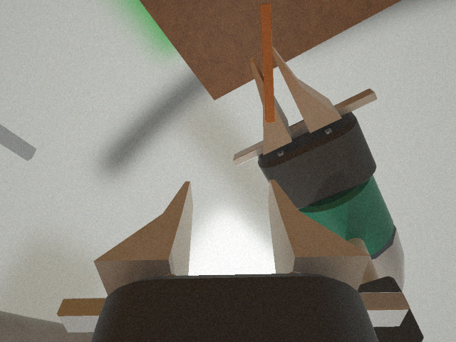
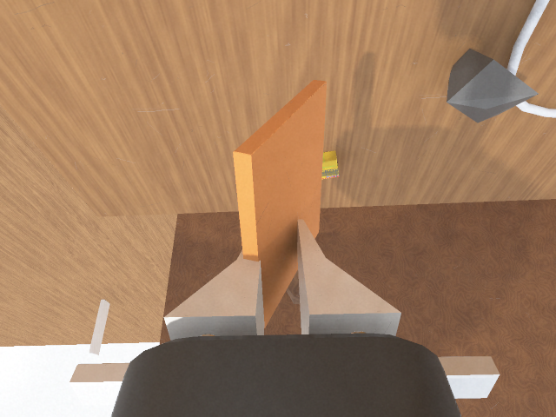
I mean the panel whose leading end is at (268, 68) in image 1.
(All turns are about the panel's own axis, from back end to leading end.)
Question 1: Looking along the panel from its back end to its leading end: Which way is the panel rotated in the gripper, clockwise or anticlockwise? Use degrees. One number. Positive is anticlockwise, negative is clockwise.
+24
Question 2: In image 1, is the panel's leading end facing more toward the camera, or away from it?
toward
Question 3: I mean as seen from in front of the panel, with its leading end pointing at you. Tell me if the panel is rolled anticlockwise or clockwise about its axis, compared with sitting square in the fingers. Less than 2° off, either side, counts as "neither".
clockwise
